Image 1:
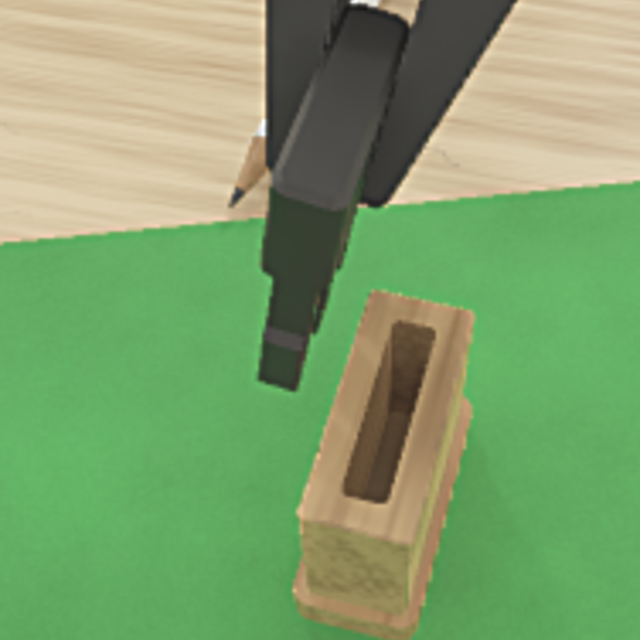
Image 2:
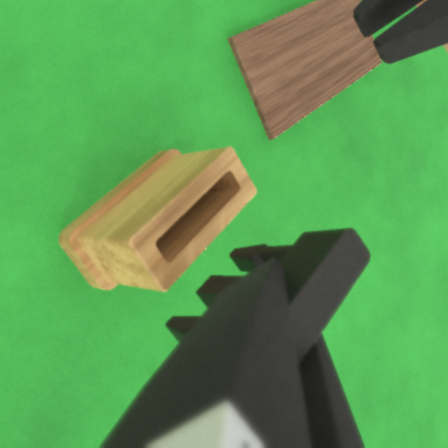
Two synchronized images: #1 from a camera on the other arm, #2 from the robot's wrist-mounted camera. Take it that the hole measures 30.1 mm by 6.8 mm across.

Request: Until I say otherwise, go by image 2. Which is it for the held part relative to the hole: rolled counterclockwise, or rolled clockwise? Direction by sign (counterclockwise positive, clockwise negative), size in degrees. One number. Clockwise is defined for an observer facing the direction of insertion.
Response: 0.0
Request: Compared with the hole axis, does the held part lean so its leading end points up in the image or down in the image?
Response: down
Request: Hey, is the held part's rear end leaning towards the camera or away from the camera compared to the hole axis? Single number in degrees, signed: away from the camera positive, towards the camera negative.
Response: -8.9
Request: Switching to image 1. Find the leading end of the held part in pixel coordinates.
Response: (302, 316)
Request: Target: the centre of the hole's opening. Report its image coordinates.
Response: (390, 408)
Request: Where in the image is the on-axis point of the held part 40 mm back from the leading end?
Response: (343, 110)
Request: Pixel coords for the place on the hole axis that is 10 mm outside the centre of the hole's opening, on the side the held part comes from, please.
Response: (392, 370)
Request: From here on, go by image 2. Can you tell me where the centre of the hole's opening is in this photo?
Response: (201, 213)
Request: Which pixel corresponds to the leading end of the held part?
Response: (208, 292)
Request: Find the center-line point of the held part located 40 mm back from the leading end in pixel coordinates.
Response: (314, 299)
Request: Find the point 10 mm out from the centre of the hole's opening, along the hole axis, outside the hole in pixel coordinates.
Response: (226, 213)
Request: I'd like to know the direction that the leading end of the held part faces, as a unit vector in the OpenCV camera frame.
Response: [-0.60, 0.22, 0.77]
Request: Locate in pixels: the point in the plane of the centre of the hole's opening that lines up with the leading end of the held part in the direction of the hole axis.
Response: (205, 291)
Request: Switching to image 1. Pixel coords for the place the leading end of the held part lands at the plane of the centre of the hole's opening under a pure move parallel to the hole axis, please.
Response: (302, 321)
